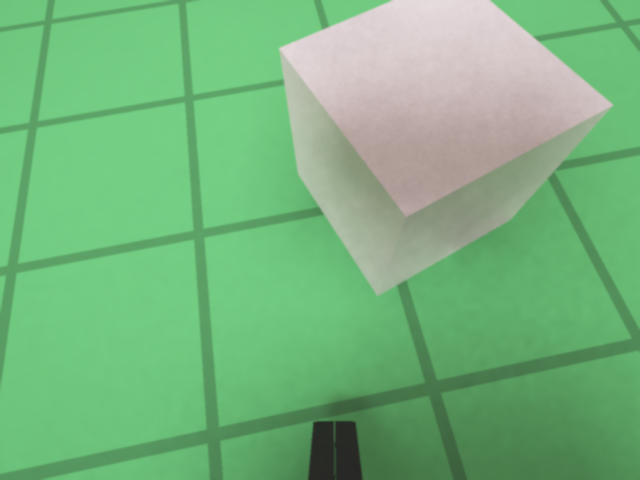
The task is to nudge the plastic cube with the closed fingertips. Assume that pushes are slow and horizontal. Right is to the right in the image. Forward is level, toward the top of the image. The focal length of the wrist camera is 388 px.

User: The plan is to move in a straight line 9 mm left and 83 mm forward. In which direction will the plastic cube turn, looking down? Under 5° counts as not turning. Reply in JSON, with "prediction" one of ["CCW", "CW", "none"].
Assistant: {"prediction": "CW"}

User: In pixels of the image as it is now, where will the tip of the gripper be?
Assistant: [300, 133]

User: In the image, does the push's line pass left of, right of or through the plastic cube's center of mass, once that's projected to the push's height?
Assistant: Left of it
